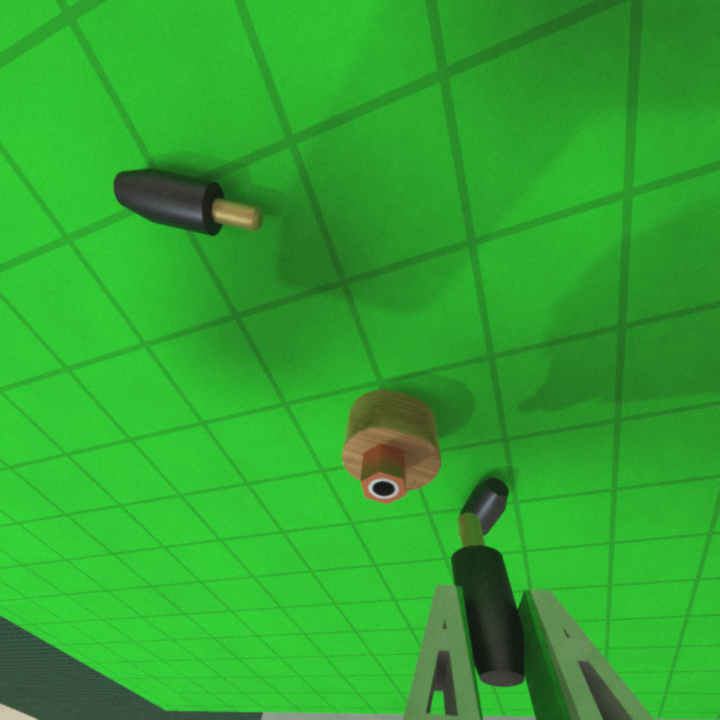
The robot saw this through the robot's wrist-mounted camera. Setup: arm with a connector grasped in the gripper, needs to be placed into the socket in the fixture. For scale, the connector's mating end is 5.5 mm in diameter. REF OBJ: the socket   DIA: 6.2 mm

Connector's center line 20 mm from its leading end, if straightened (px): (485, 603)
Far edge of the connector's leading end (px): (467, 521)
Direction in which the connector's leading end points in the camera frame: [0.09, -0.51, 0.86]

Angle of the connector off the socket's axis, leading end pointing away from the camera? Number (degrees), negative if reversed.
0
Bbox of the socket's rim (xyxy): [372, 481, 395, 496]
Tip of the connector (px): (467, 516)
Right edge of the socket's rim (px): (395, 488)
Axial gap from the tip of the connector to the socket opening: 3 mm
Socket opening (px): (383, 488)
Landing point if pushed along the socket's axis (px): (465, 505)
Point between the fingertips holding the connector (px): (487, 606)

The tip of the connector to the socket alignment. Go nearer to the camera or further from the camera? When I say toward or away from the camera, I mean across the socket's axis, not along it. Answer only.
Nearer

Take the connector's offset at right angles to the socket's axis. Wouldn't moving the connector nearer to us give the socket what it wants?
Yes

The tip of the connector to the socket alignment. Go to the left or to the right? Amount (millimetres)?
21 mm left

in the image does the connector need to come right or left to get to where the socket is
left
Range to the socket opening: 9.6 cm
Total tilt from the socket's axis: 0°
